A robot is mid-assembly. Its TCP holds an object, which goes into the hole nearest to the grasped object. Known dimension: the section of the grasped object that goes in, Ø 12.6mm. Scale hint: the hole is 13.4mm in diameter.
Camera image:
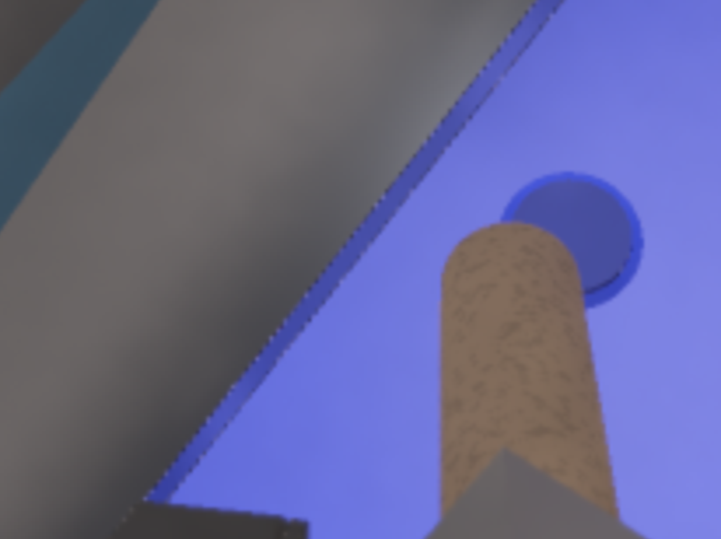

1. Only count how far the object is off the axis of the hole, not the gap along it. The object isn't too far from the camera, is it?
No, it isn't.
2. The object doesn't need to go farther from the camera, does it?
Yes, it does.
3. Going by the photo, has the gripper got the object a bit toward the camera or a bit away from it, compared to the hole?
A bit toward the camera, 5.8 mm.
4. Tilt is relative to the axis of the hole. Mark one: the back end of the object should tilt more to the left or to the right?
left
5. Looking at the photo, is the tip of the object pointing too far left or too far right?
It's pointing too far left.
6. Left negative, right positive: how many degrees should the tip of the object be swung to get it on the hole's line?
5.6°
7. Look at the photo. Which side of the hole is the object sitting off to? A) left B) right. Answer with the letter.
A
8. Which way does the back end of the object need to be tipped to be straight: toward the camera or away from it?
The back end needs to be tipped toward the camera.
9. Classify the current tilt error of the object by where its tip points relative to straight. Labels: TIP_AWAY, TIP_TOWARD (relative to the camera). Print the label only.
TIP_TOWARD
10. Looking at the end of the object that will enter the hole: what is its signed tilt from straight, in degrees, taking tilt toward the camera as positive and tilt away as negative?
2.3°
